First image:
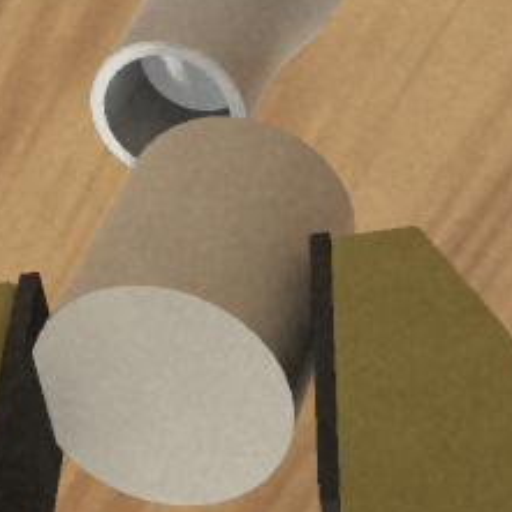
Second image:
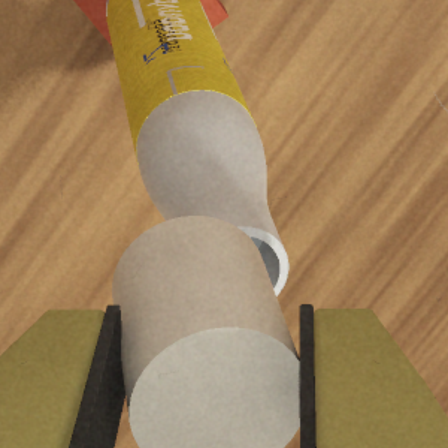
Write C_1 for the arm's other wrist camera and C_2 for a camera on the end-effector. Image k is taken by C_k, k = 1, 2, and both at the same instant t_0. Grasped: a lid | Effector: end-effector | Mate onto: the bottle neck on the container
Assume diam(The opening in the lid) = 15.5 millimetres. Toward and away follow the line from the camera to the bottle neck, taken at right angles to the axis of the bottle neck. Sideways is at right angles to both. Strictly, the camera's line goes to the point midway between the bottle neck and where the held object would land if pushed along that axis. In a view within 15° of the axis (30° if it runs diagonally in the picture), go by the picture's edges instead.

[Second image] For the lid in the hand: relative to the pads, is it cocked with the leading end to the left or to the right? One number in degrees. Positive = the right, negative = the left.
-13
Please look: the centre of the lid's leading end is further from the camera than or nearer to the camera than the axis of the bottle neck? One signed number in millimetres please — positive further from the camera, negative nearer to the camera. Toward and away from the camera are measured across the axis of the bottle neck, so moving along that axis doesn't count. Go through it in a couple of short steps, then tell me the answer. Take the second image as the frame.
The second image: leading end at (189, 283), bottle neck at (239, 273)
The first image: leading end at (239, 217), bottle neck at (166, 114)
Let g be the gap along the axis, d the offset away from the second image's camera, and s the offset to the right in the second image
s ≈ -6.8 mm
In the second image it looks -0.9 mm out along the axis: 0.54 g + 0.84 d + 0.03 s = -0.9
In the first image it looks 4.7 mm out along the axis: 0.55 g - 0.56 d + 0.62 s = 4.7
Solving: g = 9.3 mm, d = -6.8 mm
Answer: -6.8
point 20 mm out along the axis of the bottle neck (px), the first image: (100, 233)
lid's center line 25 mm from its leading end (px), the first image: (161, 396)
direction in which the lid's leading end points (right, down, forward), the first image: [0.22, -0.49, 0.84]
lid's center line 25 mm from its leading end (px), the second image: (219, 403)
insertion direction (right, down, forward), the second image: [-0.19, -0.35, 0.92]
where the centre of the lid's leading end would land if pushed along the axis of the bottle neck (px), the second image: (179, 246)
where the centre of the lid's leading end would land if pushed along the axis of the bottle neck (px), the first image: (264, 162)
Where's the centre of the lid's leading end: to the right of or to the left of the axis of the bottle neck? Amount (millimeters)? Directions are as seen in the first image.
right, 9.6 mm
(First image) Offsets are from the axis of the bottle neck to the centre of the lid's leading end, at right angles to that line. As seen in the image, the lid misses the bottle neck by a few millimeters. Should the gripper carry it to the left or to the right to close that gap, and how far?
To the left, 9.6 mm
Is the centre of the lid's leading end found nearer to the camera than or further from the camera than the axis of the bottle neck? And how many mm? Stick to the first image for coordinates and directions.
further, 0.1 mm
